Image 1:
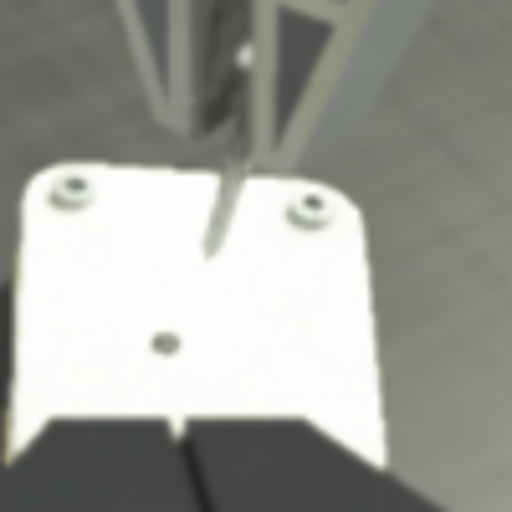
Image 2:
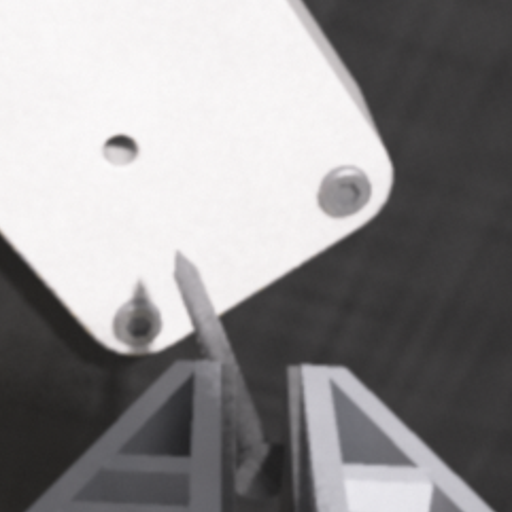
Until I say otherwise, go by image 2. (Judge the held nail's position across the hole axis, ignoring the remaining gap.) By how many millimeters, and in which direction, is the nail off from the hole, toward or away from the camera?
3 mm away from the camera

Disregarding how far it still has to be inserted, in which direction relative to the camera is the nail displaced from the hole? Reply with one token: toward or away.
away

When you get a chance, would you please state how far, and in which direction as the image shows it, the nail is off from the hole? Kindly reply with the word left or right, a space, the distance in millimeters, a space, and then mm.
right 4 mm

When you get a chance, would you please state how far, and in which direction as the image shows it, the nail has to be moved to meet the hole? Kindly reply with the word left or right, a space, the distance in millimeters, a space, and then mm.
left 4 mm

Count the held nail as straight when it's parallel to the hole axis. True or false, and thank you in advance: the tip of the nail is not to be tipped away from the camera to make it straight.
False

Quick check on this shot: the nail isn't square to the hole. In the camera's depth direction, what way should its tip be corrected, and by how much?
Away from the camera, 7°

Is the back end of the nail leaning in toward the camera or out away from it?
away

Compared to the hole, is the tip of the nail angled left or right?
Left.

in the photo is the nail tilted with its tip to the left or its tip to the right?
left
